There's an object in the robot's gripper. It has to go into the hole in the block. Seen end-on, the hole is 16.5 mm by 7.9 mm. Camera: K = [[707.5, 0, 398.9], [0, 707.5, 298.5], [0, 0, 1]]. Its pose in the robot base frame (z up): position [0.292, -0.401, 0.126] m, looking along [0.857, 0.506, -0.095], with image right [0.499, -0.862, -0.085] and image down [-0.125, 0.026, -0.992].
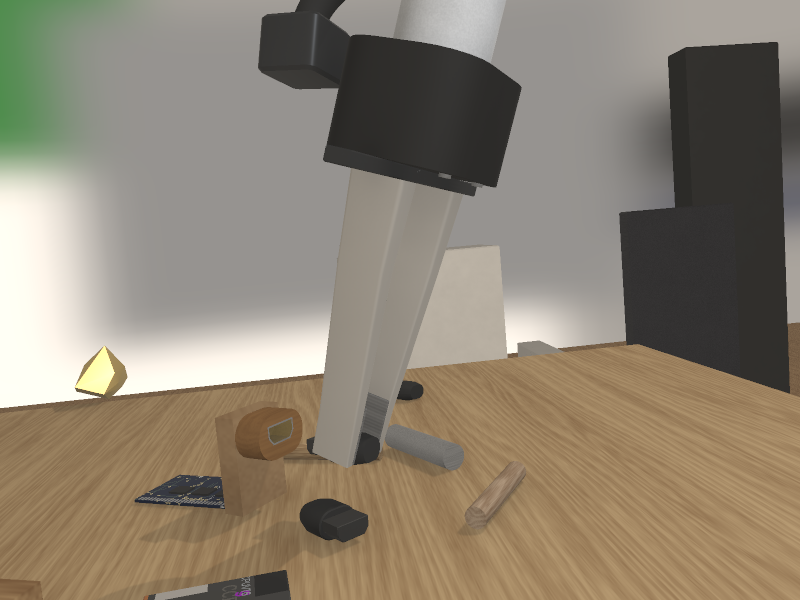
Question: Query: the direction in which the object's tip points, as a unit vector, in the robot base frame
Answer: [-0.05, 1.00, 0.04]
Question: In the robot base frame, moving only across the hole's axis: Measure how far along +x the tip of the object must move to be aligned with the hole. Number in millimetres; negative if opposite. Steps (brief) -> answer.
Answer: Move toward the bottom of the picture ≈ -3.8 mm, along [-0.34, 0.00, -0.94]
Move to the far side ≈ -3.6 mm, along [0.94, 0.00, -0.34]
x: -3.8 × -0.34 + -3.6 × 0.94 = -2.1 mm
So: -2.1
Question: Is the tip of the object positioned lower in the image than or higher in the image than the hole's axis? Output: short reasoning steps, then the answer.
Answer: Tip at (316, 443), hole at (281, 431)
Gap along the axis ≈ 18.5 mm
Pushed straight in, it lands at (285, 440)
Its miss has a component of 8.2 px toward the bottom of the picture
Scale that way ≈ 2.16 px/mm
Offset = 8.2 / 2.16 = 3.8 mm
So: lower
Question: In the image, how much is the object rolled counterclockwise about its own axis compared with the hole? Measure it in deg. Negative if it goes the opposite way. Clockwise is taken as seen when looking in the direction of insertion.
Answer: -5
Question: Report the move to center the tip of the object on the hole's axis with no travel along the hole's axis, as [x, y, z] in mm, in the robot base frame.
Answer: [-2.1, 0.0, 4.8]
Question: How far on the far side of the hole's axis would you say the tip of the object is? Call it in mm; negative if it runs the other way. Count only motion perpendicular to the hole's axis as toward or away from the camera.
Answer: 3.6
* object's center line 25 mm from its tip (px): (363, 448)
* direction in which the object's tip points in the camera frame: [-0.89, -0.01, 0.46]
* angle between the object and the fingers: 74°
